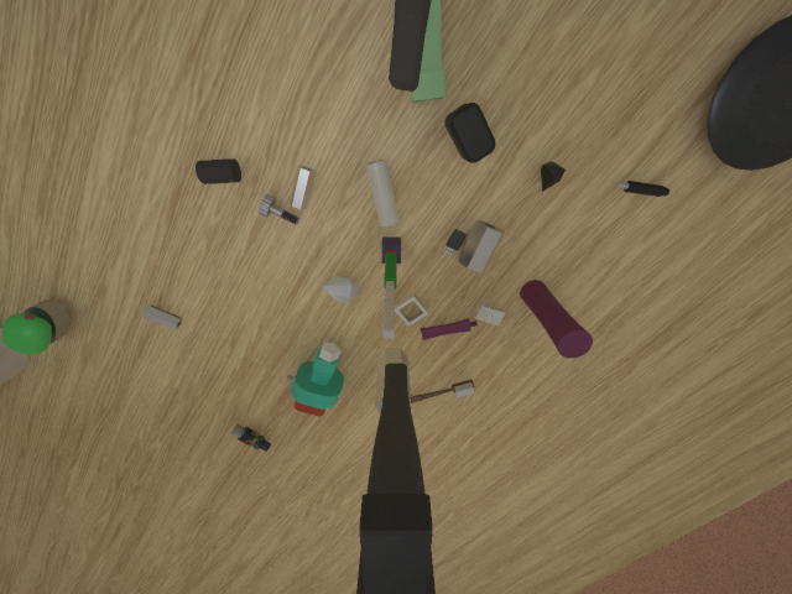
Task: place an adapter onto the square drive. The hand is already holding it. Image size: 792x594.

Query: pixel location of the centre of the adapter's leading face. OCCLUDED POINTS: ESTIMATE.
(393, 358)
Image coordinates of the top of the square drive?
(388, 334)
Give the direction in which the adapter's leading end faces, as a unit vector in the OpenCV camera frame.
[0.00, -0.46, 0.89]
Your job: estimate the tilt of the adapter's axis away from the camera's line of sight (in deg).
37.6
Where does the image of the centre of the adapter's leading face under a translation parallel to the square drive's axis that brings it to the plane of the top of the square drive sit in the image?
(393, 335)
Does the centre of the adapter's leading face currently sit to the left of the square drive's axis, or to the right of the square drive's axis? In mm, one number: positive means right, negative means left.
3.0
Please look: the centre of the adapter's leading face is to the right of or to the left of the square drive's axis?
Right
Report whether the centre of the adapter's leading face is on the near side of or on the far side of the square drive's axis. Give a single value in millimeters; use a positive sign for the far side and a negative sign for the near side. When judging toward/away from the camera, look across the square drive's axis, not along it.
0.3
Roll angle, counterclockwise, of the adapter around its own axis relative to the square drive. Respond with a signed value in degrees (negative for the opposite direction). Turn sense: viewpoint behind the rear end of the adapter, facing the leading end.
0.0
